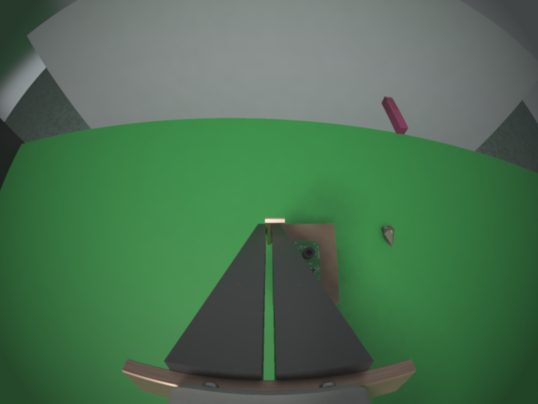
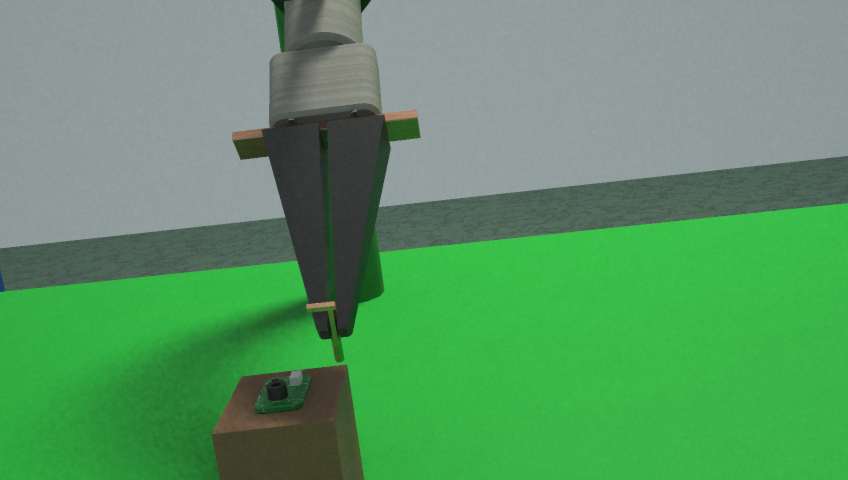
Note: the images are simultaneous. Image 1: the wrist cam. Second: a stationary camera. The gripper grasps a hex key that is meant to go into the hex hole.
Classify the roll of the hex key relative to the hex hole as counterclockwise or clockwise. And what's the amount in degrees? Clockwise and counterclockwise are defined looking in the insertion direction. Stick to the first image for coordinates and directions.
Hard to tell from this view: probably between 8° clockwise and 37° counterclockwise. I'd look again from closer, or from another side.
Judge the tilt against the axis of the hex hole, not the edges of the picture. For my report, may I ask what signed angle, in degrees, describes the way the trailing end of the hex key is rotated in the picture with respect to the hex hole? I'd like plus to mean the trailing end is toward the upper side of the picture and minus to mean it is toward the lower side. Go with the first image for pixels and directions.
+15°
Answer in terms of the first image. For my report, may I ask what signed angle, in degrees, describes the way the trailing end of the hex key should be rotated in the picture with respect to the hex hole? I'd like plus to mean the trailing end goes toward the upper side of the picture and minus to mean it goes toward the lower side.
-15°
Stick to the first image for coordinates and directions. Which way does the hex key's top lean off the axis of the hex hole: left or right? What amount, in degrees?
Left, 1°
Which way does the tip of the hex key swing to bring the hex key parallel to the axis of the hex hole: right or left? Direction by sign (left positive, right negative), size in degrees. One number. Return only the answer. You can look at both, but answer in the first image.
+1
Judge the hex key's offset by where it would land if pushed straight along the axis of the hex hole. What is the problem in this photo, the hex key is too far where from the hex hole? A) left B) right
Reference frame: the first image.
A
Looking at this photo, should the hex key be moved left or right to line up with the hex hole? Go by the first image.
It should be moved right.
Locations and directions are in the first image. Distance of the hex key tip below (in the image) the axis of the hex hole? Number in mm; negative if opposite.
-6.2
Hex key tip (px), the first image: [269, 242]
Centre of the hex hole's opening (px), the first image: [309, 252]
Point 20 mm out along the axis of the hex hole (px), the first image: [313, 247]
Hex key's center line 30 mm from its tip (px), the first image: [268, 222]
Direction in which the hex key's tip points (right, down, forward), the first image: [0.01, 0.63, 0.77]
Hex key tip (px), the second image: [339, 360]
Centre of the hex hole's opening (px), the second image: [276, 384]
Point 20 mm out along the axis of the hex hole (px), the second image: [269, 346]
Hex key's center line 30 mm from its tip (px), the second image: [330, 308]
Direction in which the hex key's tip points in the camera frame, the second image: [0.10, 0.88, 0.47]
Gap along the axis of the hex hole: 10.8 mm
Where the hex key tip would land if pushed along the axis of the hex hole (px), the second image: [343, 381]
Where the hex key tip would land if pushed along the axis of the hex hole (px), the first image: [269, 245]
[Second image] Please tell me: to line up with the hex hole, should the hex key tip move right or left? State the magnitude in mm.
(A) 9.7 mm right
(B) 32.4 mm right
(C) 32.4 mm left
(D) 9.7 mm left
C
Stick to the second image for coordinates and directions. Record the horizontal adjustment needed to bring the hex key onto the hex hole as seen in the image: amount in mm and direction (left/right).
32.4 mm left
